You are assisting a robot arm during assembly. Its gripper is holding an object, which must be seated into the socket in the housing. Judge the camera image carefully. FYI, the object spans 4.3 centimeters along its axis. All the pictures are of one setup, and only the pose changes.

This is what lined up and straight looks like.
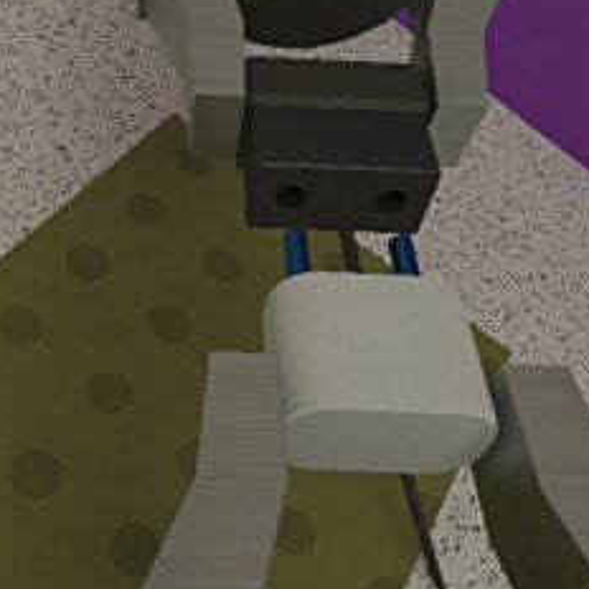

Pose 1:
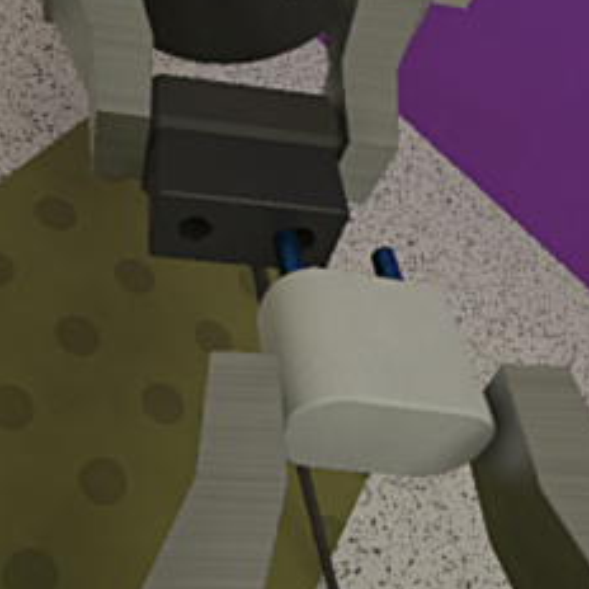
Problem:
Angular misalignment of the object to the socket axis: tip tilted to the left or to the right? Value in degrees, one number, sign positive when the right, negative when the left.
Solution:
-1

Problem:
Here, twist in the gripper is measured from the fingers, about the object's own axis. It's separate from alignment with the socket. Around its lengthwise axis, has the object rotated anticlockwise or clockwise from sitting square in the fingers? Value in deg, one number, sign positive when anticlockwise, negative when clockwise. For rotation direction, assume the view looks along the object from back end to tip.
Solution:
-11

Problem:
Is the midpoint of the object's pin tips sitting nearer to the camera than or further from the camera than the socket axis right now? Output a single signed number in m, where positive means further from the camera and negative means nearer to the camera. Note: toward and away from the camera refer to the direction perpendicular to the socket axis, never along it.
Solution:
0.0063

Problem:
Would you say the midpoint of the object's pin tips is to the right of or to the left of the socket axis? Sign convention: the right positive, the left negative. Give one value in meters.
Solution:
0.0149

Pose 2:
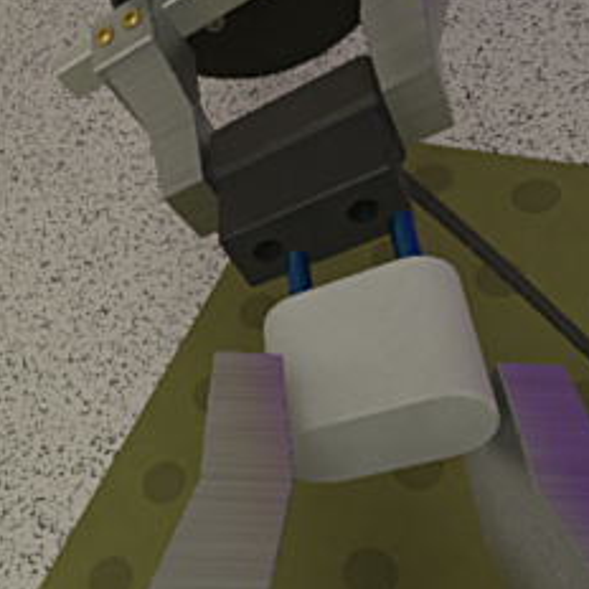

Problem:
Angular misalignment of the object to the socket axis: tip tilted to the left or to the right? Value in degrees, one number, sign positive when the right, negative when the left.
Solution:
0

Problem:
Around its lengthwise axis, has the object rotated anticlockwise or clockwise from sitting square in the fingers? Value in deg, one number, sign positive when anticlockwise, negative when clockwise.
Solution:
31

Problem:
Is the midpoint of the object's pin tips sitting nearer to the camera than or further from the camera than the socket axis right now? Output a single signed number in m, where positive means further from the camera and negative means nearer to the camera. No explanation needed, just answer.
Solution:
-0.0018

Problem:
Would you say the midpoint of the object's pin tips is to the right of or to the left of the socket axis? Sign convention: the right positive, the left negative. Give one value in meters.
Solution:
0.0055
